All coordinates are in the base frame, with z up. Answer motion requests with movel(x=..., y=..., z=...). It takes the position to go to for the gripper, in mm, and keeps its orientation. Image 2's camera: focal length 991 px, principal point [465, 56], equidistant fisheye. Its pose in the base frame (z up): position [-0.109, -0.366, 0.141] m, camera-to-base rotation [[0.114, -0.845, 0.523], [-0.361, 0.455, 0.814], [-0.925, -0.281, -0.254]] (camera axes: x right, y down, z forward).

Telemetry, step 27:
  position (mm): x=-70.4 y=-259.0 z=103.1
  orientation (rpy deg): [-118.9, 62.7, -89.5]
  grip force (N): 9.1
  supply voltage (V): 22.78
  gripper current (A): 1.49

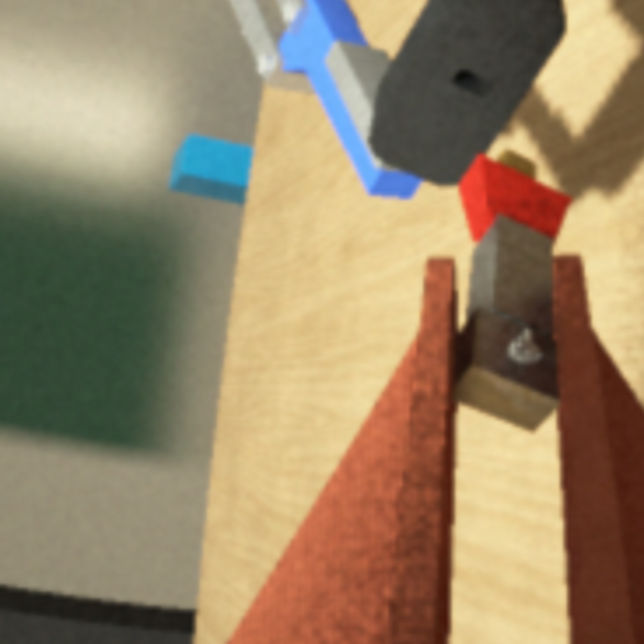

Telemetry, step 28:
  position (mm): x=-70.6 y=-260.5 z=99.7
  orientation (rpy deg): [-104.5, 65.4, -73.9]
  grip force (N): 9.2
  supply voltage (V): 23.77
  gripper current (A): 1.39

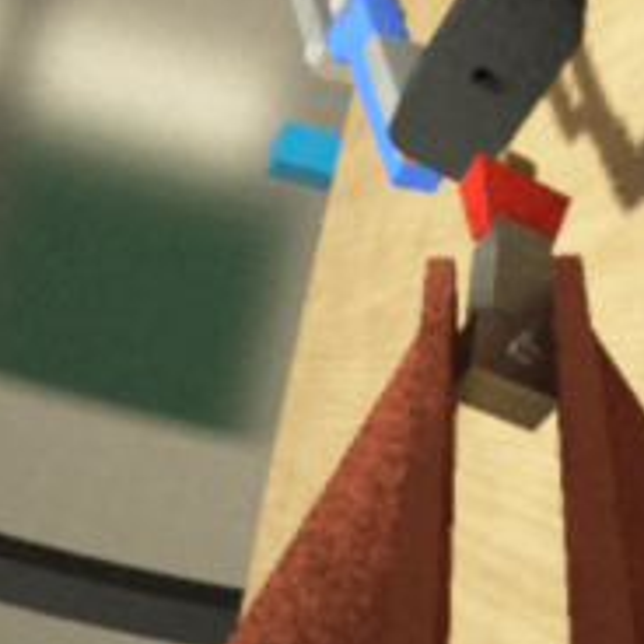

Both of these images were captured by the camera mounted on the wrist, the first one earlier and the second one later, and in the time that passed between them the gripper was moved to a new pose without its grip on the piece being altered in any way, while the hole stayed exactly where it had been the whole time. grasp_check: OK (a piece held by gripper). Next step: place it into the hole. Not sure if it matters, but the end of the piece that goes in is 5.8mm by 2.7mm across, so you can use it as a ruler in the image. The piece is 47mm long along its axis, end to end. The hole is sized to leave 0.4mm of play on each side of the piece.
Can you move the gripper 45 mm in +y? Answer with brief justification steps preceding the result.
Now at x=-70.6 y=-260.5 z=99.7
Move by x=0.0 y=45.0 z=0.0
x: -70.6 + 0.0 = -70.6
y: -260.5 + 45.0 = -215.5
z: 99.7 + 0.0 = 99.7
=> movel(x=-70.6, y=-215.5, z=99.7)

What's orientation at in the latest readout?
[-104.5, 65.4, -73.9]
